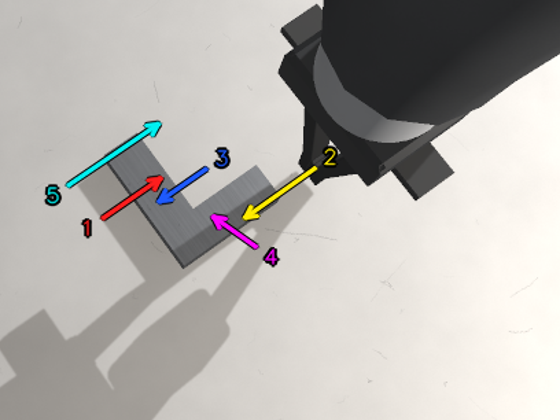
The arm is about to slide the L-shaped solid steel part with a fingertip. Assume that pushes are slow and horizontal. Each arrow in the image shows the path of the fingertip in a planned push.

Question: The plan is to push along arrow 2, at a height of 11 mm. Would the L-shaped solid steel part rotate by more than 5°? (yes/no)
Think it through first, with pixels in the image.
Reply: The push goes from [314, 168] to [245, 217].
In the image, it goes mostly left.
The center of mass is at [187, 202].
The push's line passes below the center of mass.
Pushing left, below the center of mass, turns it clockwise.
Answer: yes
